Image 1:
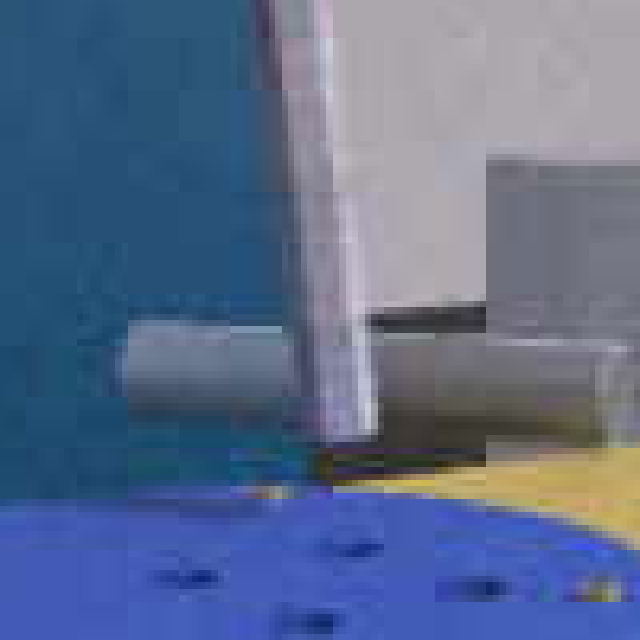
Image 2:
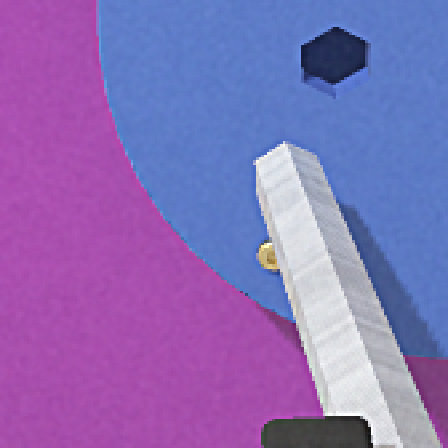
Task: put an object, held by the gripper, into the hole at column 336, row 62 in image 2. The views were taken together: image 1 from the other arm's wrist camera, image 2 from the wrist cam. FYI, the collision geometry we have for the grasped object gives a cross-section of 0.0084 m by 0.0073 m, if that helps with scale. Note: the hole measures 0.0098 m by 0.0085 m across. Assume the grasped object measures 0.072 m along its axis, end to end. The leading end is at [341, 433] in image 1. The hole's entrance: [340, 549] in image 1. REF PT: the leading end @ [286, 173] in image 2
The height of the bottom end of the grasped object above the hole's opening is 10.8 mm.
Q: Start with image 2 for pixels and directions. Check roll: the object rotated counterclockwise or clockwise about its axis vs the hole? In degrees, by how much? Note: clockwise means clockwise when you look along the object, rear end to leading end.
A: 0 degrees

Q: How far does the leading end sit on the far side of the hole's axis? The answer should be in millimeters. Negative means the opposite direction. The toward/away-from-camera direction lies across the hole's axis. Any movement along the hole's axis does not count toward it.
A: 8.5

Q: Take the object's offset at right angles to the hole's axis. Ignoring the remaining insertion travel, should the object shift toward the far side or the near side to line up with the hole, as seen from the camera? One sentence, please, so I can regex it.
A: It should shift toward the near side.

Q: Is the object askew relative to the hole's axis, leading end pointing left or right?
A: left

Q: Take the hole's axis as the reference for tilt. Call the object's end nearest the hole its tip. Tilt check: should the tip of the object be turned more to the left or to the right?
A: right

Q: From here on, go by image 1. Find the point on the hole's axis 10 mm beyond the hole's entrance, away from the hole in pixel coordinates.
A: [339, 460]

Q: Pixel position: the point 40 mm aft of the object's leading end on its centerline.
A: [300, 83]

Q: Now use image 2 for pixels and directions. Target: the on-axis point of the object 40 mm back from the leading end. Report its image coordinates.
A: [363, 383]

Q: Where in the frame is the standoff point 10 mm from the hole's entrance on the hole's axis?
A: [343, 96]

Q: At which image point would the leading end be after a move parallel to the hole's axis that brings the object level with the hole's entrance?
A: [282, 133]

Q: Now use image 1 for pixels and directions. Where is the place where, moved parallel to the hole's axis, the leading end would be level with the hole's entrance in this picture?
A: [342, 525]

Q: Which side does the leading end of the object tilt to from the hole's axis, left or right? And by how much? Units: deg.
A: right, 6 degrees
